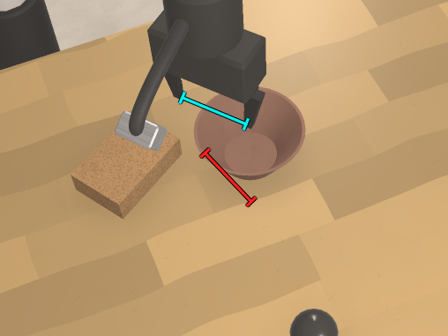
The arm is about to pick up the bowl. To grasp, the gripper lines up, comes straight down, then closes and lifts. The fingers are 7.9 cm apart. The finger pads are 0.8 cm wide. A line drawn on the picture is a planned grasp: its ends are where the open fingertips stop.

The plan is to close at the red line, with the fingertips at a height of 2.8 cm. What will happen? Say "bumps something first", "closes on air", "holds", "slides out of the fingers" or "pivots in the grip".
bumps something first
